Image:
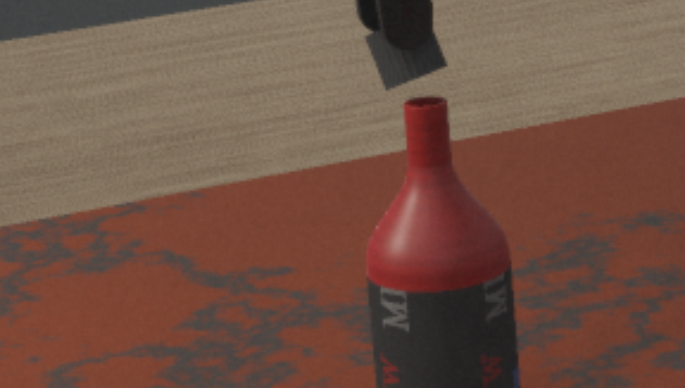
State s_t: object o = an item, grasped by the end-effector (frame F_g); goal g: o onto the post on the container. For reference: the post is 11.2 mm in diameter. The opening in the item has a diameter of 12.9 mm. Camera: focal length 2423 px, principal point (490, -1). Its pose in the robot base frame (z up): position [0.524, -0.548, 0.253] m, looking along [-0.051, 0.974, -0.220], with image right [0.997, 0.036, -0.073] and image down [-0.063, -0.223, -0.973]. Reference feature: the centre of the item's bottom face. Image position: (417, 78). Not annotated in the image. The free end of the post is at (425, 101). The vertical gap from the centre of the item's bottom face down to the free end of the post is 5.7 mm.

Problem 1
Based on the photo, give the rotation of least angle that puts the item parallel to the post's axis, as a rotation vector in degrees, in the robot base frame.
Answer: [12, 18, 0]

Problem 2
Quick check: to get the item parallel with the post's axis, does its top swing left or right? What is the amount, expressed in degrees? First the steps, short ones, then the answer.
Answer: Bottom at (417, 78)
10 mm back along its center line: (402, 41)
If it were straight, that would be at (413, 39)
The difference has a component of 11.7 px left
At about 3.96 px/mm, that's 11.7 / 3.96 = 3.0 mm
Its top leans asin(3.0 / 10) = 17° that way, so its bottom points right
Answer: Right, 17°

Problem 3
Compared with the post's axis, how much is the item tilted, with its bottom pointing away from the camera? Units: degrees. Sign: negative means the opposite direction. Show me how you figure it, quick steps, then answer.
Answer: If it were straight, the item would be seen about 76° from end-on
It's seen about 89° from end-on
Its top leans 89 - 76 = 13° farther from the camera, so its bottom points closer to the camera
Answer: -13

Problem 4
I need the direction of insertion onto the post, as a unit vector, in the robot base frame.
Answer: [0.00, 0.00, -1.00]

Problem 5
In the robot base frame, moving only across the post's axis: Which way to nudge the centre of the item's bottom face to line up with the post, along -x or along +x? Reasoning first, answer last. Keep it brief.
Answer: Move right ≈ 1.6 mm, along [1.00, 0.09, 0.00]
Move farther from the camera ≈ -2.2 mm, along [-0.09, 1.00, 0.00]
x: 1.6 × 1.0 + -2.2 × -0.09 = 1.8 mm
Answer: +x

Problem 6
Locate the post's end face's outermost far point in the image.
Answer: (424, 96)

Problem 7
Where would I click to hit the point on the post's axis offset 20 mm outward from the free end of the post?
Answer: (418, 24)

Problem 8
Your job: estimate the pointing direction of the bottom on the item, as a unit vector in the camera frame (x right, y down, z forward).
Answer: [0.37, 0.93, -0.01]

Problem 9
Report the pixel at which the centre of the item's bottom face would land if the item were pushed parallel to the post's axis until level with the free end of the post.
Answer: (418, 99)

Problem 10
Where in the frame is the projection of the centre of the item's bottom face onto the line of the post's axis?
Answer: (423, 79)
